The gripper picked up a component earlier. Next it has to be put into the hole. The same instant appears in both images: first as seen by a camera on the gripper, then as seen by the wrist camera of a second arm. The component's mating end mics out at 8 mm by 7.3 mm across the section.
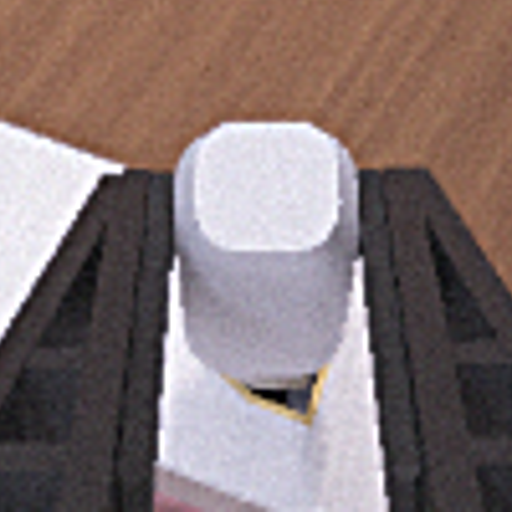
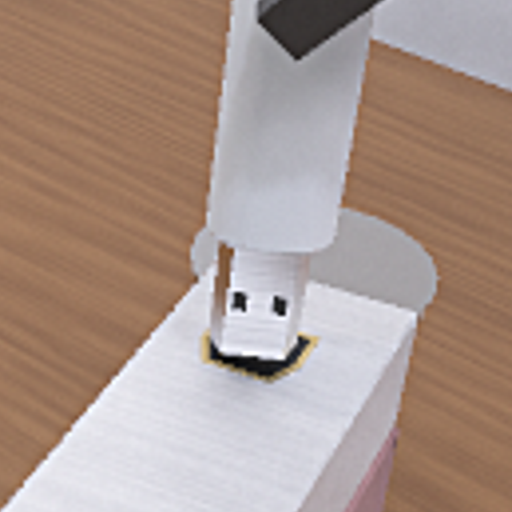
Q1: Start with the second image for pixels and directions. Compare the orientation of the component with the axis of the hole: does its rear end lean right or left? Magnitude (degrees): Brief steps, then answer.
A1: Tip at (252, 336)
20 mm back along its center line: (282, 134)
If it were straight, that would be at (280, 136)
The difference has a component of 2.5 px right
At about 12.07 px/mm, that's 2.5 / 12.07 = 0.2 mm
Its rear end leans asin(0.2 / 20) = 1° that way, so its tip points left
Answer: right, 1°
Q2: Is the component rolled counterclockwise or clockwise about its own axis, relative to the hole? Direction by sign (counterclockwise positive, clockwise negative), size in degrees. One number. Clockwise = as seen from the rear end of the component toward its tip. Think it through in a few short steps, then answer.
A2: Across its tip, its midline runs from (208, 331) to (296, 341)
Matched to the hole, that would run from (212, 323) to (293, 349)
So it's rolled about 20° counterclockwise
Answer: 20
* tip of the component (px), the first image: (262, 335)
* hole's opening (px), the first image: (278, 345)
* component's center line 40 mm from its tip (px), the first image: (266, 200)
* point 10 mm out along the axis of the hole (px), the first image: (276, 315)
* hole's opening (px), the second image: (253, 347)
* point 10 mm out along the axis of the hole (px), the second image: (266, 254)
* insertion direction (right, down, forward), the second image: [-0.03, 0.78, 0.62]
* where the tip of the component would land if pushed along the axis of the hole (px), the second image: (249, 354)
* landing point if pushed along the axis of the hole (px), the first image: (263, 341)
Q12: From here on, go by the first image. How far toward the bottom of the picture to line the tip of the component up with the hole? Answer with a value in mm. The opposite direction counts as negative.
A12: 0.3
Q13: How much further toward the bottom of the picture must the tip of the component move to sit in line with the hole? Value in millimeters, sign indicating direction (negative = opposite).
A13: 0.3
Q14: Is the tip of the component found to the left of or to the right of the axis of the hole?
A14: left
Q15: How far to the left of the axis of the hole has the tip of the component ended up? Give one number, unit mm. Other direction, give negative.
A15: 1.3
